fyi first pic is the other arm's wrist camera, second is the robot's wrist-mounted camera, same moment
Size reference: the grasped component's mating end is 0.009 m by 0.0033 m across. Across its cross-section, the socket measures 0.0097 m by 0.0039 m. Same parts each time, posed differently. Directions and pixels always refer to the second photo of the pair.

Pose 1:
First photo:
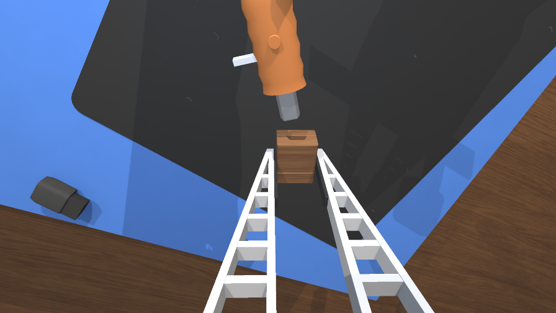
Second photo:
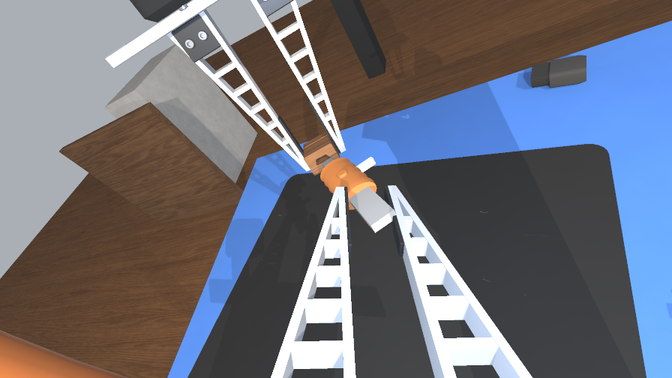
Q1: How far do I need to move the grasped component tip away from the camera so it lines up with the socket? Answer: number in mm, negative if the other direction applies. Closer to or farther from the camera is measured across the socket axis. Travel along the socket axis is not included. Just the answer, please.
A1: 3
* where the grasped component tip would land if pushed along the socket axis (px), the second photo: (326, 154)

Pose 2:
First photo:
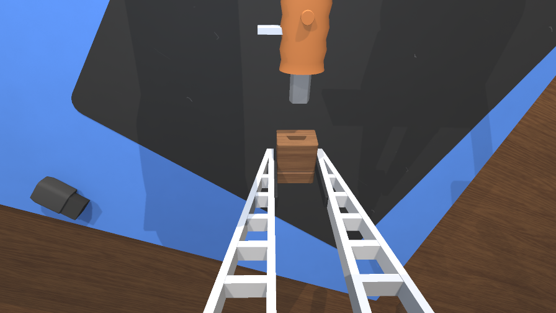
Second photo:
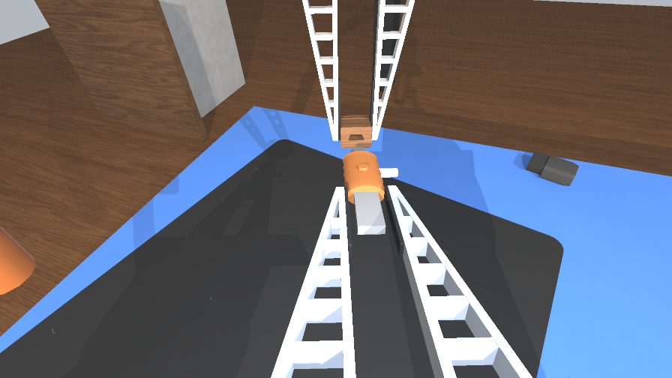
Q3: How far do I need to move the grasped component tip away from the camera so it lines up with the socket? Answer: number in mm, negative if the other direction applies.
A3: 0
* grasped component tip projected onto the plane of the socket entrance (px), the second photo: (356, 137)

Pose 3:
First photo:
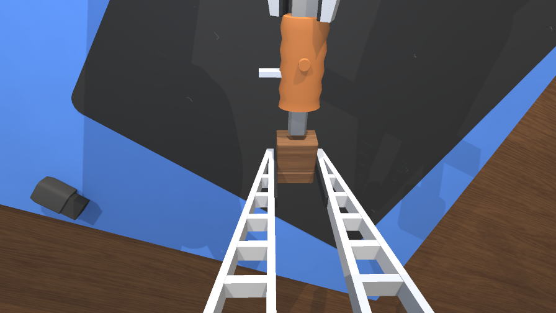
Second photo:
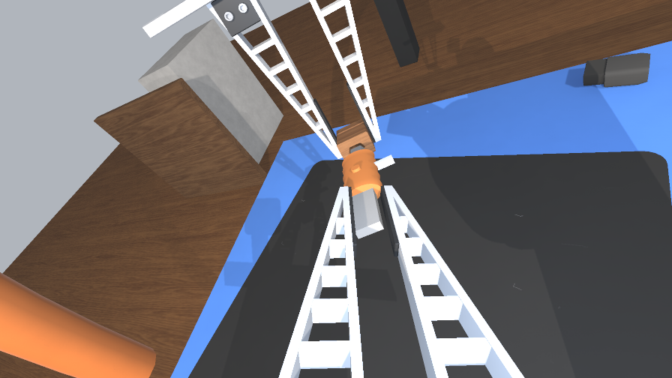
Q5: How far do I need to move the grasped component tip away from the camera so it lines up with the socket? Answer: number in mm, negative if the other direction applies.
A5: 0
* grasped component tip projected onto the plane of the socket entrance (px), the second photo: (356, 148)

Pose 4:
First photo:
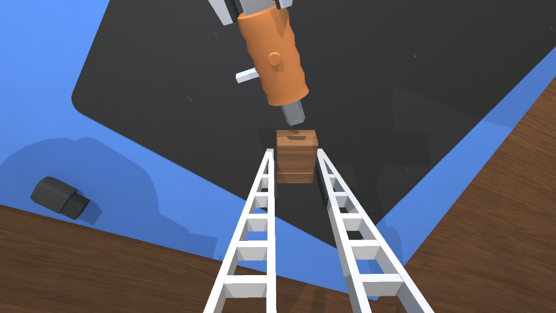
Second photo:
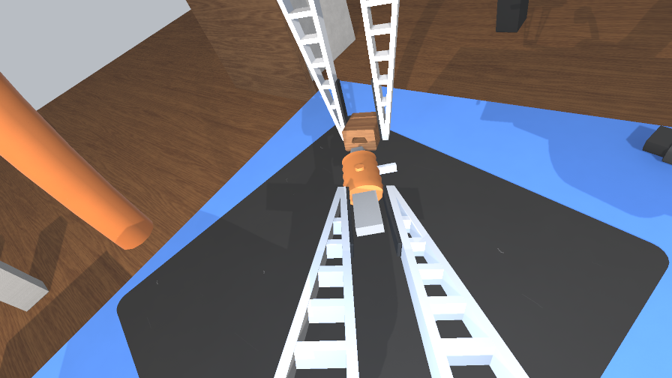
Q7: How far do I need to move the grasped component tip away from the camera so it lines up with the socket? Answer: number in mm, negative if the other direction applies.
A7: -1
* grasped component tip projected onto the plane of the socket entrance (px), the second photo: (360, 143)

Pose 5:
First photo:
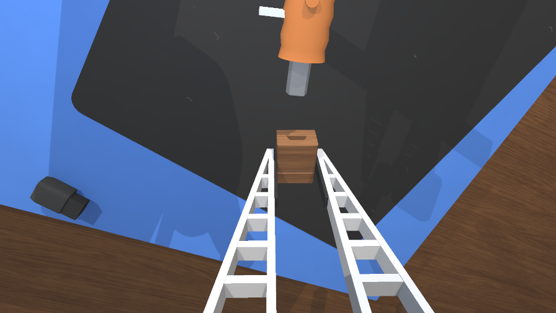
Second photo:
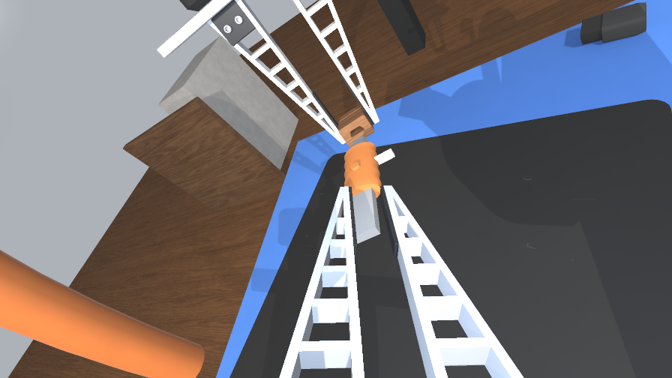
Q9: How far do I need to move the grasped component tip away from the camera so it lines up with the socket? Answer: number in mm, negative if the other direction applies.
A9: 4
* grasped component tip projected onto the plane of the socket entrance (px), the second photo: (356, 126)
